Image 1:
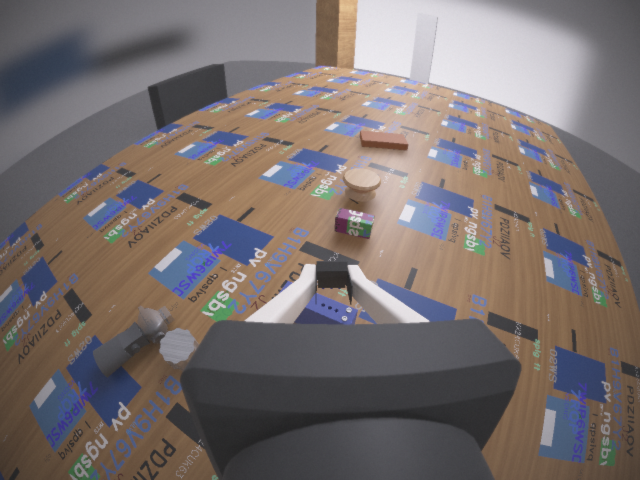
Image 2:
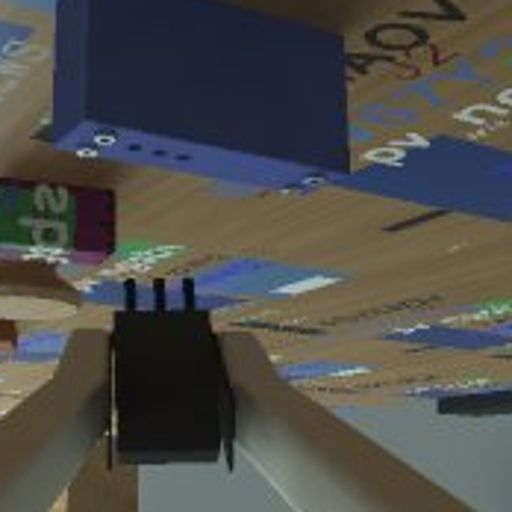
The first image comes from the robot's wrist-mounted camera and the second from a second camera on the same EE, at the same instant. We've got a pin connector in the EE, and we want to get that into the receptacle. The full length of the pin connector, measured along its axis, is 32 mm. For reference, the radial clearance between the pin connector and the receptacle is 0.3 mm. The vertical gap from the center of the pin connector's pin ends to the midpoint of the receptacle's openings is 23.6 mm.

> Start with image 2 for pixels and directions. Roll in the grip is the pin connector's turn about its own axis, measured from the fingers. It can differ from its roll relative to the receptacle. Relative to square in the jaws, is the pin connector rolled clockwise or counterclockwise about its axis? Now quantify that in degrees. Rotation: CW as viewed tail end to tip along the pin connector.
0°
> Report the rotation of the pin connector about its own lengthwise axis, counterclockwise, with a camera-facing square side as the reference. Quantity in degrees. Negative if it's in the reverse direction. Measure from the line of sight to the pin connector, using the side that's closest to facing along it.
-4
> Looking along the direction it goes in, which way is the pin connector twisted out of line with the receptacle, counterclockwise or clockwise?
It's twisted 26° counterclockwise out of line.
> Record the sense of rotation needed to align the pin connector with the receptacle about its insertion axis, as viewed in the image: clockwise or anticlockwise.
clockwise
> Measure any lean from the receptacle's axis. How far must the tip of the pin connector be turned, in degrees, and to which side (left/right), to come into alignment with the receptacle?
3 degrees, right
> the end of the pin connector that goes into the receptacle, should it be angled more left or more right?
right
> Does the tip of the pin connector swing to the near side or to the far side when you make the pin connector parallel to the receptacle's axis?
near side
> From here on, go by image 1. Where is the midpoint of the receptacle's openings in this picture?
(329, 307)
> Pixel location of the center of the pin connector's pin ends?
(331, 287)
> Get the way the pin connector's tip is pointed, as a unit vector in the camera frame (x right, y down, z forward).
[0.02, 0.50, 0.86]
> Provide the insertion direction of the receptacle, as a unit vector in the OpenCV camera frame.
[-0.02, 0.72, 0.70]
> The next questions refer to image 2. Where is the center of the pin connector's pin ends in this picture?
(158, 280)
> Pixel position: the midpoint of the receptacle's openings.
(159, 153)
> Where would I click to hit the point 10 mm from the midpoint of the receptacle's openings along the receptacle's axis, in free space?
(159, 206)
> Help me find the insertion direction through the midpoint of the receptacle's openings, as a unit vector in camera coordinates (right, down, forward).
[0.02, -0.97, 0.26]
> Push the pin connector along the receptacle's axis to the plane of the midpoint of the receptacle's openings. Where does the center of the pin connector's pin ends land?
(159, 152)
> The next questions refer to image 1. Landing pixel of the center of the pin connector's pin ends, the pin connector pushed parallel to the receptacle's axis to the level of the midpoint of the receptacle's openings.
(329, 307)
